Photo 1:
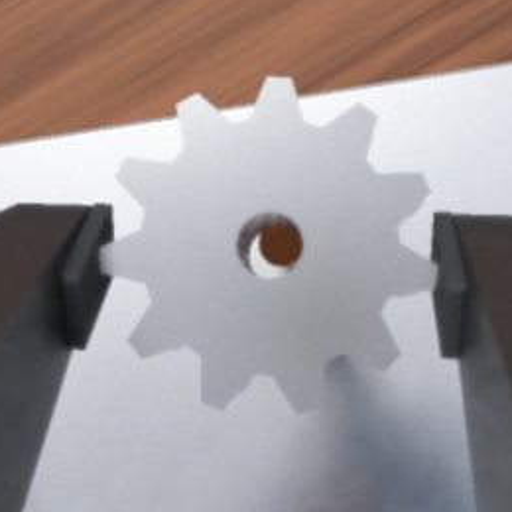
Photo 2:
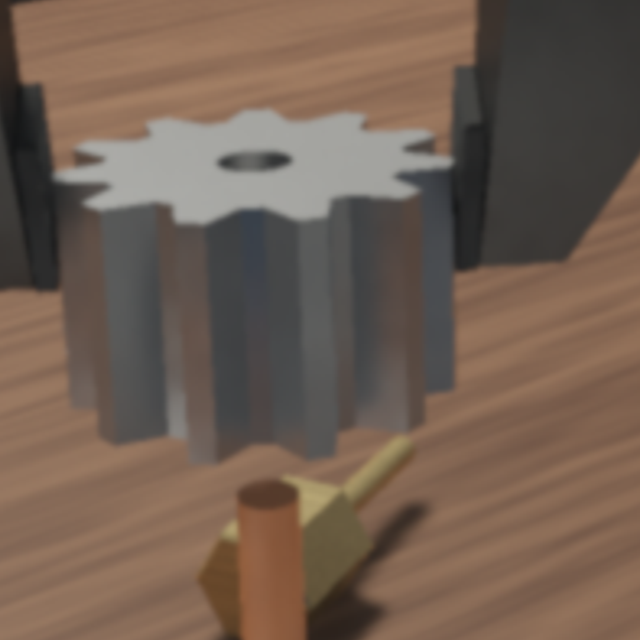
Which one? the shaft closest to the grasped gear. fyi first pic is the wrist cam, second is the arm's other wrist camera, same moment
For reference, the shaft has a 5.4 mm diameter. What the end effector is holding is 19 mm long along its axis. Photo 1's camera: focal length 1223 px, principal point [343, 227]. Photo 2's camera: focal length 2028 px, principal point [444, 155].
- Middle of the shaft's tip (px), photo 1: [281, 243]
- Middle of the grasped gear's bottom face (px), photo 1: [277, 255]
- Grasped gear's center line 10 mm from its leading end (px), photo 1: [274, 250]
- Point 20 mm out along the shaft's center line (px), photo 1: [274, 241]
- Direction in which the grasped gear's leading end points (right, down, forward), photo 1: [-0.01, 0.07, 1.00]
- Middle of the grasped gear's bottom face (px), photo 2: [264, 383]
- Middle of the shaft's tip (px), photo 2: [268, 494]
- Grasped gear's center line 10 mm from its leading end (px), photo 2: [259, 269]
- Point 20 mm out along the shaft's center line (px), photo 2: [259, 276]
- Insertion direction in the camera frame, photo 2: [0.01, 0.95, 0.33]
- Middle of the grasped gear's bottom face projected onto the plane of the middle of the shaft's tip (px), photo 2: [269, 502]
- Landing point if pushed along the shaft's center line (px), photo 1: [281, 256]
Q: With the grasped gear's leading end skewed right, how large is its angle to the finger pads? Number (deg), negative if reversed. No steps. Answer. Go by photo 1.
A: 0
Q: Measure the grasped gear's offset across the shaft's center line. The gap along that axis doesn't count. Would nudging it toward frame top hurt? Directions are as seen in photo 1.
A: No
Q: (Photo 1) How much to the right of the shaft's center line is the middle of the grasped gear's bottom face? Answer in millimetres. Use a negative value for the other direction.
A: 0.0
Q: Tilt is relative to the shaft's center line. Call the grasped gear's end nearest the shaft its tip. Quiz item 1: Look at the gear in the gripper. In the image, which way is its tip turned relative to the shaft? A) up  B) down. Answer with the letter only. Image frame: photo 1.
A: B
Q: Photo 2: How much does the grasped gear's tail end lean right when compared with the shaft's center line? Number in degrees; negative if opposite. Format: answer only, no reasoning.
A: 0
